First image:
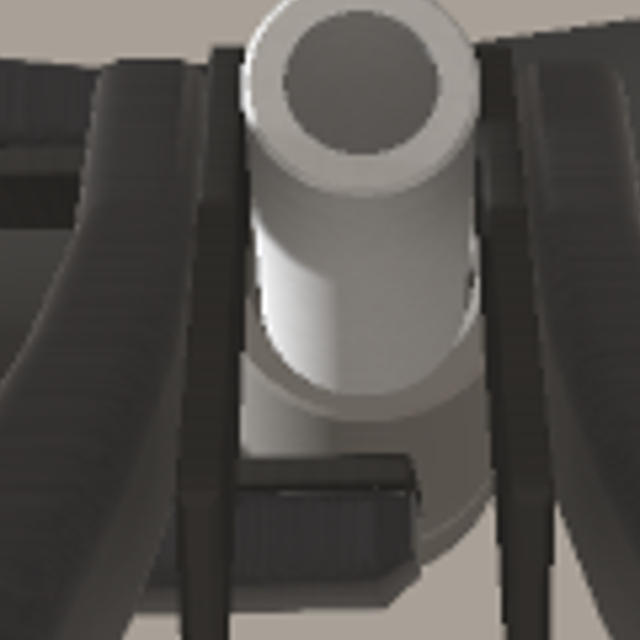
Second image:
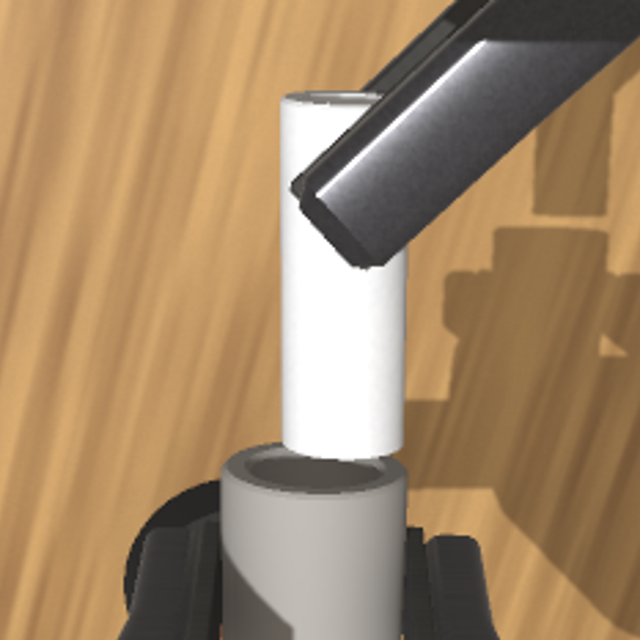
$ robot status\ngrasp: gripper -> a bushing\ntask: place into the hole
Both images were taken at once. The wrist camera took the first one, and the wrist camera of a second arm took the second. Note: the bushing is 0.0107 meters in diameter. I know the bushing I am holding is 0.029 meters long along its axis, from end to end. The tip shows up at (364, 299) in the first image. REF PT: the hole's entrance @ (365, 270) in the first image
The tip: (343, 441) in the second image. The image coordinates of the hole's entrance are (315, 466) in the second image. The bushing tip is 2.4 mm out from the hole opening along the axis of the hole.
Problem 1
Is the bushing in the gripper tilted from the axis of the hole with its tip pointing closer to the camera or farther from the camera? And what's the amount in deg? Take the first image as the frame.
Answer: Closer, 1°
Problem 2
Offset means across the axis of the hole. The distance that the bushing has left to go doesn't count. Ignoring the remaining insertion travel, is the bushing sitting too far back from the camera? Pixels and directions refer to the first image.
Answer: No.
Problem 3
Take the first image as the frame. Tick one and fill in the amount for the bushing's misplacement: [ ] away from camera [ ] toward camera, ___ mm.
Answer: Toward camera, 2.4 mm
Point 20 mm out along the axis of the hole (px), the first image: (364, 133)
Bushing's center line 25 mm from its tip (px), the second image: (345, 147)
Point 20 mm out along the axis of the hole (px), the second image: (319, 237)
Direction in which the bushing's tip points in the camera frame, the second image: [-0.04, 0.90, 0.43]
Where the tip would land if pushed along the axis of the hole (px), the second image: (342, 467)
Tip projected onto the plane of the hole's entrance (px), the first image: (364, 313)
